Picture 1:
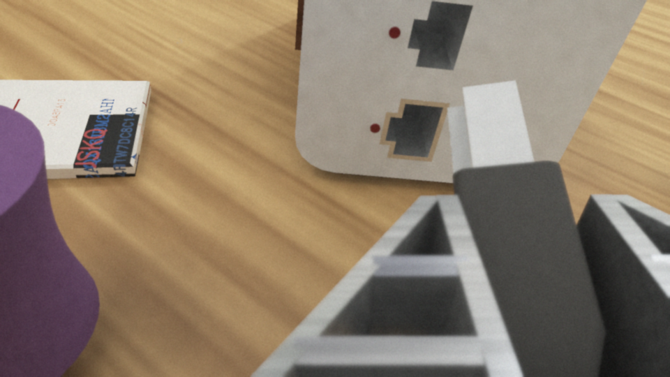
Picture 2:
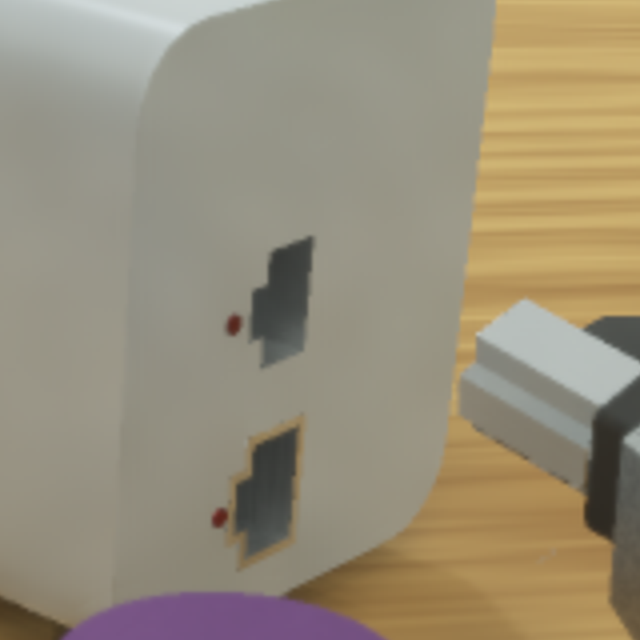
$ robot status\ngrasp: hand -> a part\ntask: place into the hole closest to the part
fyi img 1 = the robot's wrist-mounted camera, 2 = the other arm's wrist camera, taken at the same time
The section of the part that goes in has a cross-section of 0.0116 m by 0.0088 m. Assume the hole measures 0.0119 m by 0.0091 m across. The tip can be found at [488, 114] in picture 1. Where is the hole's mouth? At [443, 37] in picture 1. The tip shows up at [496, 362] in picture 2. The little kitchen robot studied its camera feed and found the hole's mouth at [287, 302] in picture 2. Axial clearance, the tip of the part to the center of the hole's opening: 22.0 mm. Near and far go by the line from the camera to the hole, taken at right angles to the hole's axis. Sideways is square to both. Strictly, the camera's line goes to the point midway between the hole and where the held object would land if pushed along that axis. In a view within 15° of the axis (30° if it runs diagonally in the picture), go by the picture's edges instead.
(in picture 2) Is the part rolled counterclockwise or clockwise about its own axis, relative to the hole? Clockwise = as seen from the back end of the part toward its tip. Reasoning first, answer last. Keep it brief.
Across its tip, its midline runs from [464, 387] to [526, 338]
Matched to the hole, that would run from [467, 374] to [524, 351]
So it's rolled about 20° counterclockwise
So: Counterclockwise
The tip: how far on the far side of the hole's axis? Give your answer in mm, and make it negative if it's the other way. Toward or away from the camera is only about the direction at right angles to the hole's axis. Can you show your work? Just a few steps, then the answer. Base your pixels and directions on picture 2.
Picture 2: tip at [496, 362], hole at [287, 302]
Picture 1: tip at [488, 114], hole at [443, 37]
Let g be the gap along the axis, d the offset away from picture 2's camera, and s the offset downward in picture 2
s ≈ -0.7 mm
In picture 2 it looks 20.0 mm out along the axis: 0.83 g + 0.55 d = 20.0
In picture 1 it looks 2.4 mm across the axis (right is positive): 0.56 d - 0.83 s = 2.4
Solving: g = 21.9 mm, d = 3.2 mm
So: 3.2
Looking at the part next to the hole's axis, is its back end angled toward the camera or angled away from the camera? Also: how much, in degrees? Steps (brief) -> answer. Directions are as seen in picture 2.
If it were straight, the part would be seen about 61° from end-on
It's seen about 63° from end-on
Its back end leans 63 - 61 = 2° away from the camera, so its tip points toward the camera
So: Away, 2°
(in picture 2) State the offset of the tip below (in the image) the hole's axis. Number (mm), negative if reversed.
-0.7
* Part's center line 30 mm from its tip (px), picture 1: [522, 319]
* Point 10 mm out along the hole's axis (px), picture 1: [453, 66]
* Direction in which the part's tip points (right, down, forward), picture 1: [0.08, -0.79, 0.61]
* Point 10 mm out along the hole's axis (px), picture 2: [371, 330]
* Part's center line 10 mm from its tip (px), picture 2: [581, 412]
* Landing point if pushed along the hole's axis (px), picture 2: [306, 300]
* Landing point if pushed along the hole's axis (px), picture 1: [460, 42]
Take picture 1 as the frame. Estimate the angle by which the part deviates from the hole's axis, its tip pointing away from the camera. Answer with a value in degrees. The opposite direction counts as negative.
-7
